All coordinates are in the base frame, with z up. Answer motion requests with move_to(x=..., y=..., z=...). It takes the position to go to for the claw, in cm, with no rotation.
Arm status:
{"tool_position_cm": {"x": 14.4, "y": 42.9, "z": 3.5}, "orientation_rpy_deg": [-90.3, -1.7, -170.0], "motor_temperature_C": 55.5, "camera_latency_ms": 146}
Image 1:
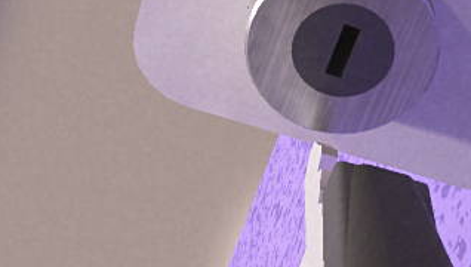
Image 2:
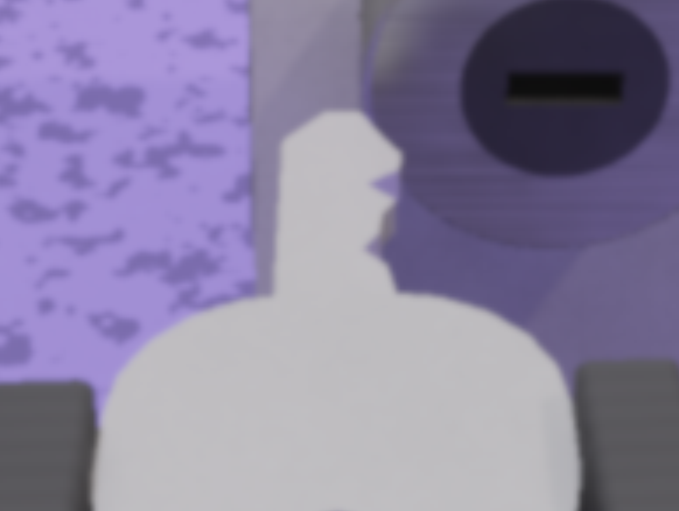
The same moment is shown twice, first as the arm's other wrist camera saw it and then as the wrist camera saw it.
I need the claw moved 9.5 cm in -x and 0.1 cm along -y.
move_to(x=4.9, y=42.8, z=3.5)
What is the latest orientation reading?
[-90.3, -1.7, -170.0]
